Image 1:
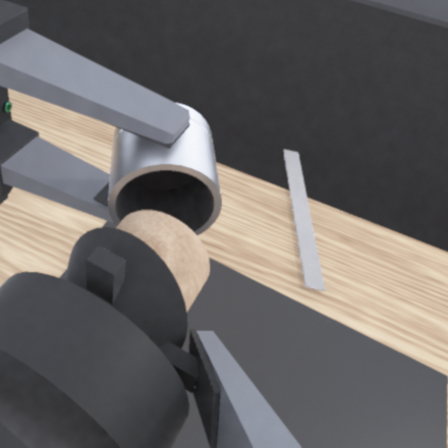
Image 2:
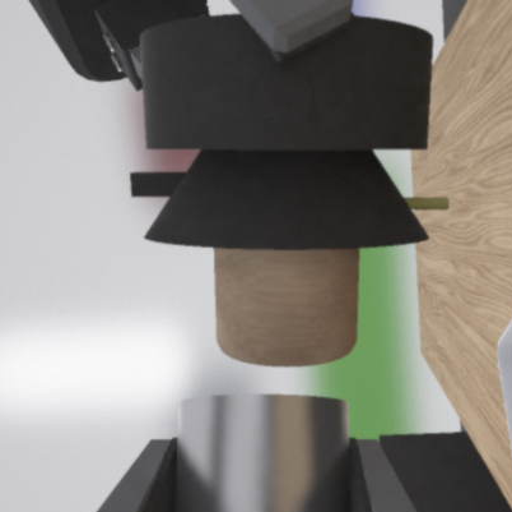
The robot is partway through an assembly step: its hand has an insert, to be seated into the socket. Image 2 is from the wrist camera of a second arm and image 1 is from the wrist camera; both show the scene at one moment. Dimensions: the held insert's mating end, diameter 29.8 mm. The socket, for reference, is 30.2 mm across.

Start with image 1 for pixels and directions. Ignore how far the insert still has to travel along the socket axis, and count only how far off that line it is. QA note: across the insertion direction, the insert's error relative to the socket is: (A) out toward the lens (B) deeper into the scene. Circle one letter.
B
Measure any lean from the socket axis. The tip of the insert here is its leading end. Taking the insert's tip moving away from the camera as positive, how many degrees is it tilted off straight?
4.2°
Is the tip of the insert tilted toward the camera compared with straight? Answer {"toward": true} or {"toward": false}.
{"toward": false}
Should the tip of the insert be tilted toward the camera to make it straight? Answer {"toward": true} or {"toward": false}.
{"toward": true}
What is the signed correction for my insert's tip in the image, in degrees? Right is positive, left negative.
-29.2°
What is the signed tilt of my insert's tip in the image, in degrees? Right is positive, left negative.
29.2°
